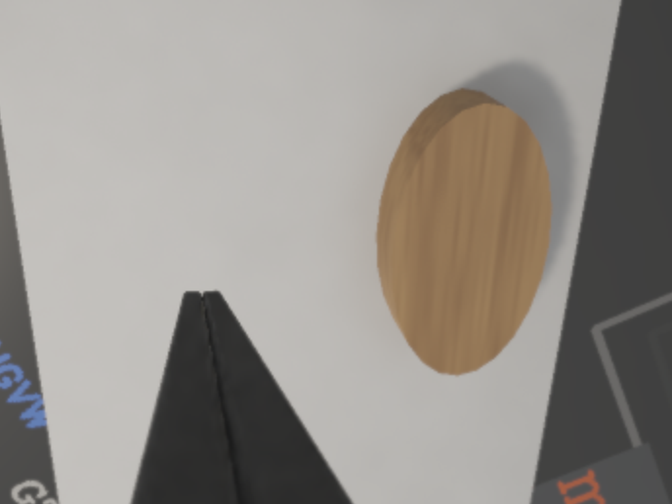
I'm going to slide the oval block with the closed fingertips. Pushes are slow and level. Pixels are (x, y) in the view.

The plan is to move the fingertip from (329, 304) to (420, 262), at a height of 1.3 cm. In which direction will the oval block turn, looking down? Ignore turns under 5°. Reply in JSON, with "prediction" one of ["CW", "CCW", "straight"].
{"prediction": "straight"}
